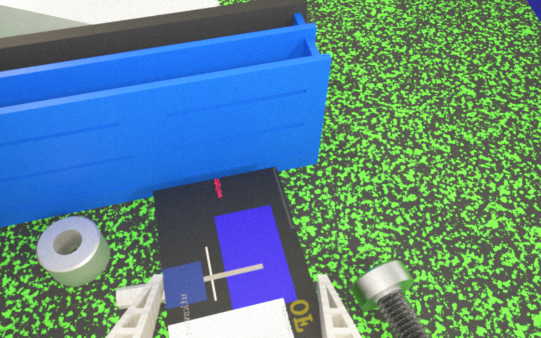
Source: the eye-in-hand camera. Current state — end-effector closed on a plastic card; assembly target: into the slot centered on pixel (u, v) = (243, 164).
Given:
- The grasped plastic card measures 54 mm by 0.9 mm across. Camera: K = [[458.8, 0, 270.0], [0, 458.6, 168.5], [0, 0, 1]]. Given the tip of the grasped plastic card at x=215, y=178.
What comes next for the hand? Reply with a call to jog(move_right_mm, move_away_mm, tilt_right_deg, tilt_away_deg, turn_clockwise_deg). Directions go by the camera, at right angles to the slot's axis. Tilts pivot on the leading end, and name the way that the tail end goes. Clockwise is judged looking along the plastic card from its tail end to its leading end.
jog(13.4, 6.7, 0, 0, 0)

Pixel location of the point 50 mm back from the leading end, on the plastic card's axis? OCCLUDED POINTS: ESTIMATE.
x=238, y=286

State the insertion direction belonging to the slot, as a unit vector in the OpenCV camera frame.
[-0.24, -0.79, 0.57]

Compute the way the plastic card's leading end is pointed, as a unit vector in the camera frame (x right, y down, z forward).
[-0.24, -0.79, 0.57]

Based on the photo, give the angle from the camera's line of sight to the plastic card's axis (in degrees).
55 deg

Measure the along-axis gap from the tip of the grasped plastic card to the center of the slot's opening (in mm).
9.2 mm

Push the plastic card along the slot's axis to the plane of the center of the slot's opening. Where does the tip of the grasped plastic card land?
x=212, y=162
